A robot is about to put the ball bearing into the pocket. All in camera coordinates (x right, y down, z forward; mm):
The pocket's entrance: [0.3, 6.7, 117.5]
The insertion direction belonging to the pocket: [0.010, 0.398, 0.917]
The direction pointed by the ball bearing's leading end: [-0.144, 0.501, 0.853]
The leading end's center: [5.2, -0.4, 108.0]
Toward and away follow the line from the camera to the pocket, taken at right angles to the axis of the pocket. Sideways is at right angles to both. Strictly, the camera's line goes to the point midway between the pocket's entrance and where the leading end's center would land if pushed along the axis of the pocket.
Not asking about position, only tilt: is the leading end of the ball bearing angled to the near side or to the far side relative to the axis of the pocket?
Near side
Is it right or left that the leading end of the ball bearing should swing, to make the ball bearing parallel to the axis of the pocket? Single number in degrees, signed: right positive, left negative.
9
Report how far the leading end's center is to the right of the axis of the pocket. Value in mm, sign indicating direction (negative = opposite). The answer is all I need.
4.9
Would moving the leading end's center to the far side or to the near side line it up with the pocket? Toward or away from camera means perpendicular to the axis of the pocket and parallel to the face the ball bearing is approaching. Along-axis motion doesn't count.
Near side
